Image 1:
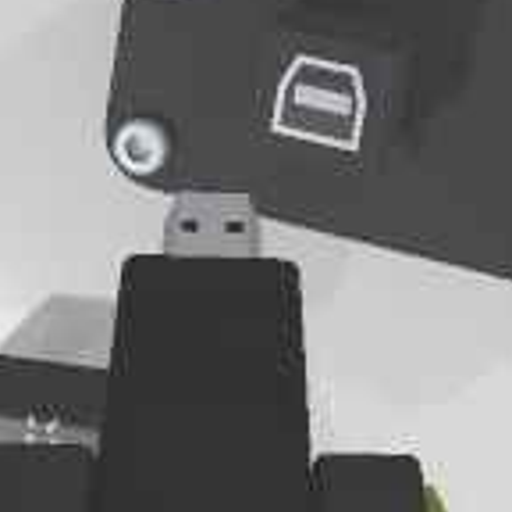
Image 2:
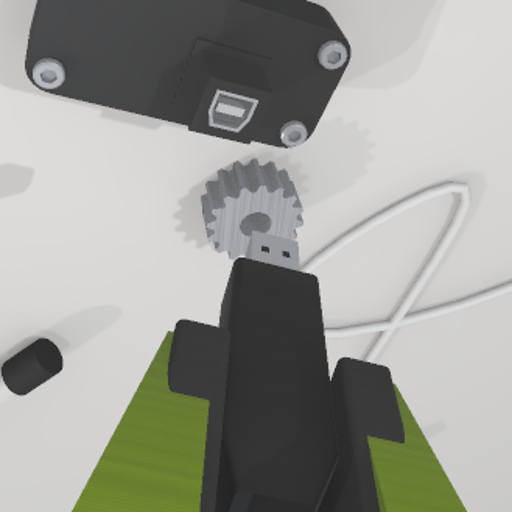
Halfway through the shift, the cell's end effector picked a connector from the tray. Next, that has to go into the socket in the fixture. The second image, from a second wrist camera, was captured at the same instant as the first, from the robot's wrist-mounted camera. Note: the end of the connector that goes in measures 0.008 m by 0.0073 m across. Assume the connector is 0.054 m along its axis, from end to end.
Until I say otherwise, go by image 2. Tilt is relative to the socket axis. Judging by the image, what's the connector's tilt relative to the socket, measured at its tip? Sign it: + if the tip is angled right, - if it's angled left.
8°

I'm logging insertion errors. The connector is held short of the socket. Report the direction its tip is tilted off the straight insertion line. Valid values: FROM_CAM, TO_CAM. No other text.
FROM_CAM

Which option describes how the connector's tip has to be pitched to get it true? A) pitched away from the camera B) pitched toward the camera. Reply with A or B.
B

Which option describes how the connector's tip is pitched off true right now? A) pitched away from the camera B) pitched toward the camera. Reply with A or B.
A

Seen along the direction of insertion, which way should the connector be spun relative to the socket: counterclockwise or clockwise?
It should be spun clockwise.

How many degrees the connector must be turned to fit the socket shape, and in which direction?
6° clockwise

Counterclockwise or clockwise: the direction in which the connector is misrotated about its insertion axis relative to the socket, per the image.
counterclockwise
